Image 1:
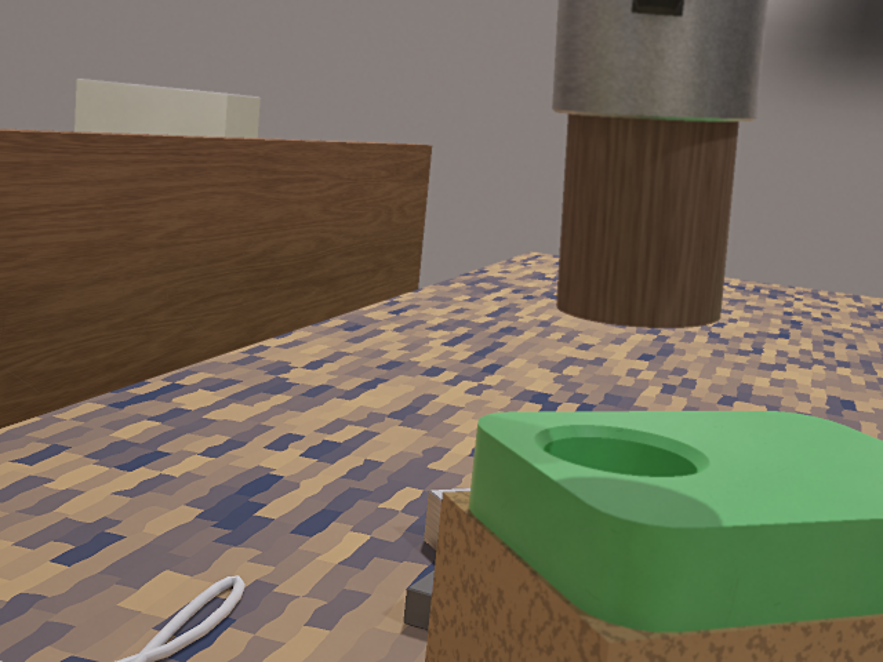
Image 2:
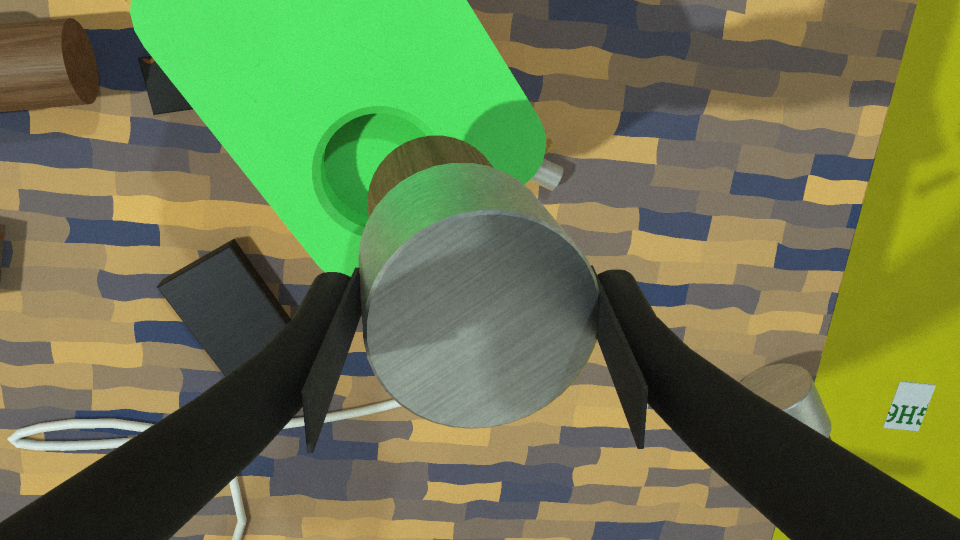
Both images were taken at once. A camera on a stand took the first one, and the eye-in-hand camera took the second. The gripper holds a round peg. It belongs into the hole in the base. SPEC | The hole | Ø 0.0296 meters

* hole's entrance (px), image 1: (621, 449)
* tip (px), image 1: (637, 310)
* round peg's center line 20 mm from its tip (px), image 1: (646, 197)
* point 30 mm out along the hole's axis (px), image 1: (641, 295)
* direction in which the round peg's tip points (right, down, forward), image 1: [-0.04, 0.97, 0.22]
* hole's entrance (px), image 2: (380, 174)
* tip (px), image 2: (435, 201)
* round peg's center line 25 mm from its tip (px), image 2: (451, 241)
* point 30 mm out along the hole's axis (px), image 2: (380, 203)
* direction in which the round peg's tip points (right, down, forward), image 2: [-0.17, -0.36, 0.92]
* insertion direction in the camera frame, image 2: [-0.12, -0.32, 0.94]
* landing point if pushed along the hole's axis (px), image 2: (427, 173)
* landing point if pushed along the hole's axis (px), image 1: (617, 465)
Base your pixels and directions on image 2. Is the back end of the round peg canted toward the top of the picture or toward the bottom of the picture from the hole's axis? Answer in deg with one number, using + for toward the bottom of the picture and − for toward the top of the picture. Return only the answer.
3
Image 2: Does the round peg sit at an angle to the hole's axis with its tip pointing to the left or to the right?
left
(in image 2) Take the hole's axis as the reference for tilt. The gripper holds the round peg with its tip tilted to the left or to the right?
The tip is tilted to the left.
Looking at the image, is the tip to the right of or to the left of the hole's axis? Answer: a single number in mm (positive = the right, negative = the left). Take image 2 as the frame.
11.7
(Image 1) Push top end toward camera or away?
away
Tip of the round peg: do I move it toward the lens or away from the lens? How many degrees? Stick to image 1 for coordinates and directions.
Toward the lens, 3°
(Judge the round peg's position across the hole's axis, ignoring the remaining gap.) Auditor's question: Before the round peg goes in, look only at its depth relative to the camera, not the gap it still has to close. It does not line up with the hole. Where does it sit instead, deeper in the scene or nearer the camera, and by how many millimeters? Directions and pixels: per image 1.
Nearer the camera, 11.7 mm
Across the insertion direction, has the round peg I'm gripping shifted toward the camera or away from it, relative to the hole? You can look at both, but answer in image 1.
It has shifted toward the camera.
